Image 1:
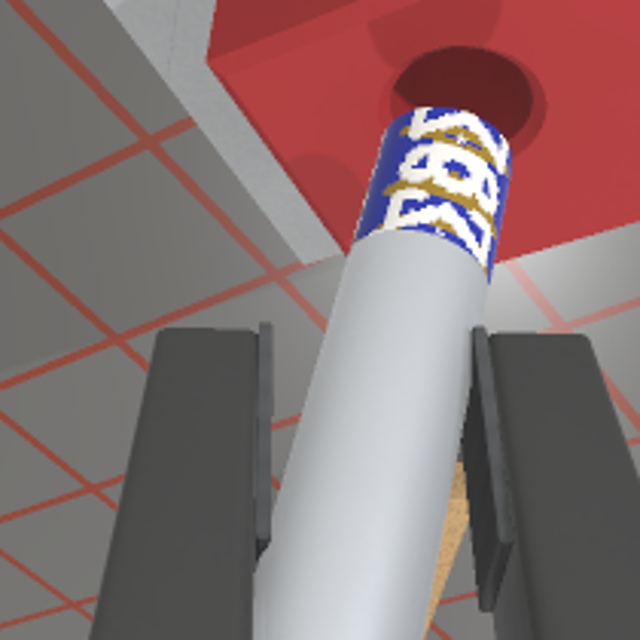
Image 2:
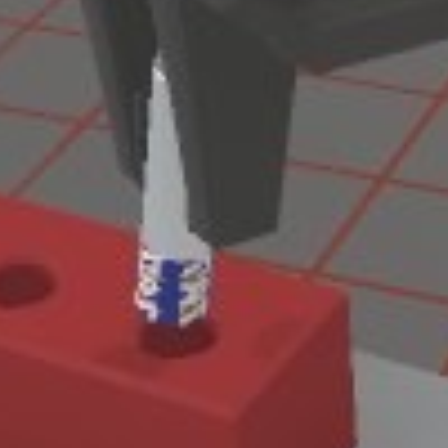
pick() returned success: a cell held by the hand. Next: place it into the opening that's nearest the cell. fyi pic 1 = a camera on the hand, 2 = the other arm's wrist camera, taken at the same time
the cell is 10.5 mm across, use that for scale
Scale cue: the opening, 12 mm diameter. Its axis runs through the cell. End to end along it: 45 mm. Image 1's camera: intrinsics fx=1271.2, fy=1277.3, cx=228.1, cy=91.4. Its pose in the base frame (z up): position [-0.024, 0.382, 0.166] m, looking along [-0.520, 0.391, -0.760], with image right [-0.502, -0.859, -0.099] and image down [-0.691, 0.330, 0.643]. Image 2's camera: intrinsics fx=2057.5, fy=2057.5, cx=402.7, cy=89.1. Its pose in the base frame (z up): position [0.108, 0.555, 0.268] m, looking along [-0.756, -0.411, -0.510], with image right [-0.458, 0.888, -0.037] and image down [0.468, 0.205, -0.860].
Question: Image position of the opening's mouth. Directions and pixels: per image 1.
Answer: [461, 111]

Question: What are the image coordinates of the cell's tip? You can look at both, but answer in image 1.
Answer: [447, 151]

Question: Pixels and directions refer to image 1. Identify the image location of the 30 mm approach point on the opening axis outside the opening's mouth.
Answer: [479, 406]

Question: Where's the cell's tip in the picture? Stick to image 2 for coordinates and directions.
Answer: [173, 302]

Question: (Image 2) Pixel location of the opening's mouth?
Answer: [178, 328]

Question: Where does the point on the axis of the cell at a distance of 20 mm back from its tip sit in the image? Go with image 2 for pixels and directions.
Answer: [181, 199]

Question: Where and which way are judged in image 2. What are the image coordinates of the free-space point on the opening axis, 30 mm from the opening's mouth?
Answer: [158, 158]

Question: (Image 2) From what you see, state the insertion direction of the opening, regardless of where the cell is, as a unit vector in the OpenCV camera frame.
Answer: [0.04, 0.86, 0.51]

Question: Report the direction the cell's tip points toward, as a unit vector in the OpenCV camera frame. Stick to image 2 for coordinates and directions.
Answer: [-0.13, 0.78, 0.61]

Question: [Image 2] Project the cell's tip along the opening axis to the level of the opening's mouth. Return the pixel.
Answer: [177, 336]

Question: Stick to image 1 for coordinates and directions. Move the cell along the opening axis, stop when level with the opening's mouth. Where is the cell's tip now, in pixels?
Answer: [444, 101]

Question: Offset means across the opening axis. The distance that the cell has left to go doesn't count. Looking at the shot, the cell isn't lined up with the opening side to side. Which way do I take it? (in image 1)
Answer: Right

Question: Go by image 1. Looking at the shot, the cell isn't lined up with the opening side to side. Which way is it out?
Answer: Left

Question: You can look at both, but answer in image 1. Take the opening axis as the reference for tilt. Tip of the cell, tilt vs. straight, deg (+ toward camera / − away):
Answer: 3°

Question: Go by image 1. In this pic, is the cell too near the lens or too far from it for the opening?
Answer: Too near

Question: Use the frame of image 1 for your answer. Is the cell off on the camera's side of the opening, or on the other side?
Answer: the camera's side

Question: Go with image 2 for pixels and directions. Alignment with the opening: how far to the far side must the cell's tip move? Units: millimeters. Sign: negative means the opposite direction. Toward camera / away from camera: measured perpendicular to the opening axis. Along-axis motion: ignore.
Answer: +2

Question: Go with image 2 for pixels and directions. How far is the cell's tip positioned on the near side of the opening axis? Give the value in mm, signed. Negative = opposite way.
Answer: +2

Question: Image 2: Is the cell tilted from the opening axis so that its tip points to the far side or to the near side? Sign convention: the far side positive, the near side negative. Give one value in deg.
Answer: +9

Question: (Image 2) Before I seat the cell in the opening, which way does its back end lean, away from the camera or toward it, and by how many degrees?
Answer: Toward the camera, by 9 degrees.
